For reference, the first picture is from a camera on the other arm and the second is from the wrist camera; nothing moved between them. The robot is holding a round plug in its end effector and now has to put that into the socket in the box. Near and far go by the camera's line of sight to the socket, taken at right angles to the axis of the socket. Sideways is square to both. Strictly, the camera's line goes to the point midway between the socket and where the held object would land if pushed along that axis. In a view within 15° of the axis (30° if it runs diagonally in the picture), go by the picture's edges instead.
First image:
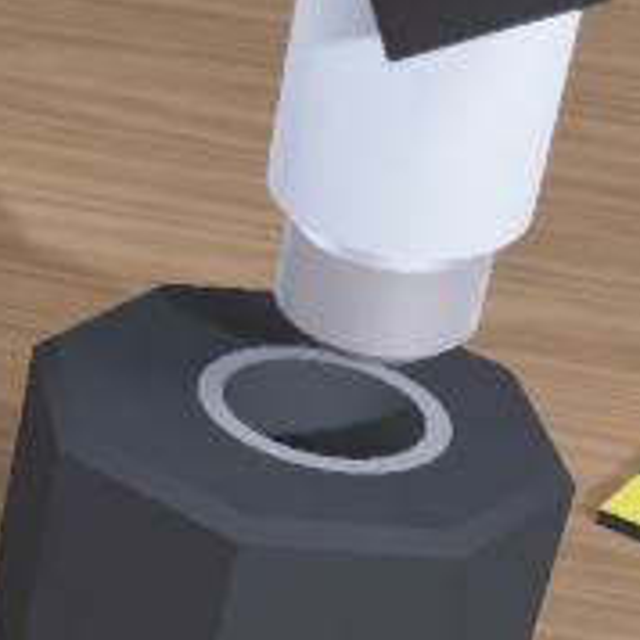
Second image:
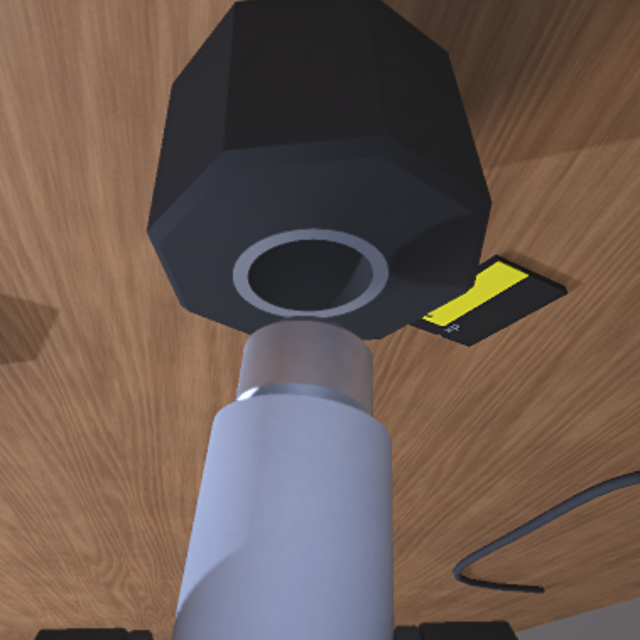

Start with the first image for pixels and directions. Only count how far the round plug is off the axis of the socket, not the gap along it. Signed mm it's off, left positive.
-2.3 mm

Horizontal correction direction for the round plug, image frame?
left

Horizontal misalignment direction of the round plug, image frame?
right

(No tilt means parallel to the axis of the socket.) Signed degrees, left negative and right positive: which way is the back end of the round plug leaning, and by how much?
-2°

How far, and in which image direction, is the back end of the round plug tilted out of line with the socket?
2° to the left

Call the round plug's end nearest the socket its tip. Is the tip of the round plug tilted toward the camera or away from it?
away

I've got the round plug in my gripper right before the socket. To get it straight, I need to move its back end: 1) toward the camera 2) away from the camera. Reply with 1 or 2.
2

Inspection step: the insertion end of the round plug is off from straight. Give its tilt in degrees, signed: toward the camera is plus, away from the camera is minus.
-7°
